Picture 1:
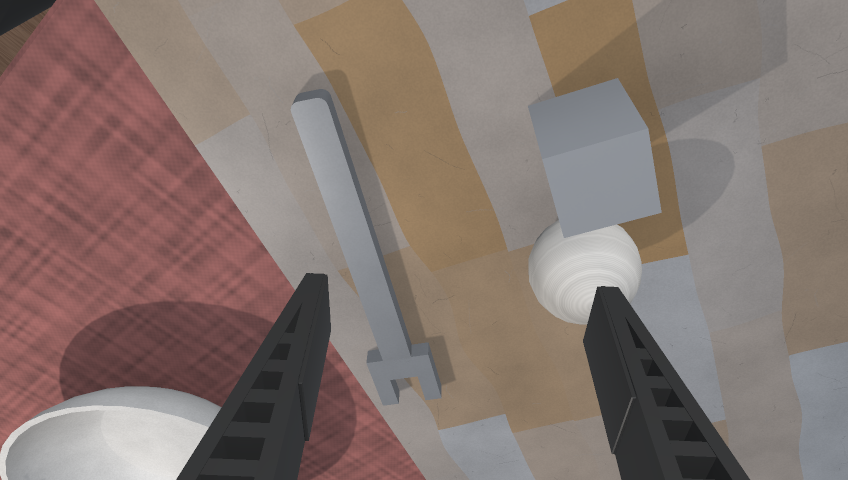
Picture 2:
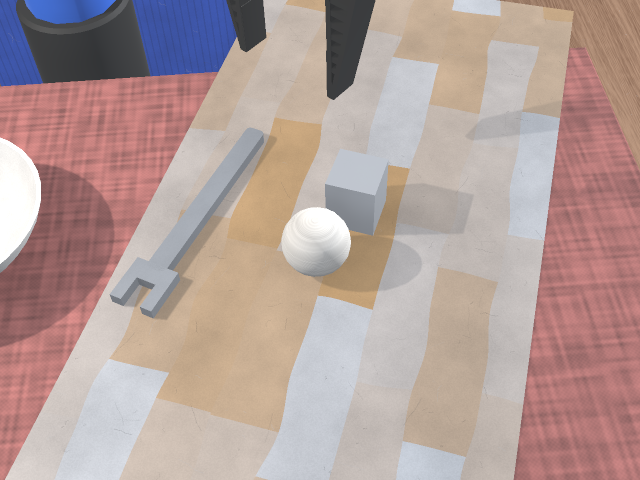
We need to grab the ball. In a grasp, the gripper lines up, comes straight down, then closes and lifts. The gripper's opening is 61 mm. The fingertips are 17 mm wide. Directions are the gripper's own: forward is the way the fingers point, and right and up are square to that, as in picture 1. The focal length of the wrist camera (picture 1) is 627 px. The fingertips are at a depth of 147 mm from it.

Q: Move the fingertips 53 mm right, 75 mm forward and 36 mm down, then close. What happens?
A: It's held firmly, and lifts cleanly.

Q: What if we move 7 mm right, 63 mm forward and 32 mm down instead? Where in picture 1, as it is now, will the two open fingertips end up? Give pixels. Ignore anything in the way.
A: [381, 251] and [557, 259]

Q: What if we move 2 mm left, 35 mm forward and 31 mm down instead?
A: [344, 301] and [542, 310]
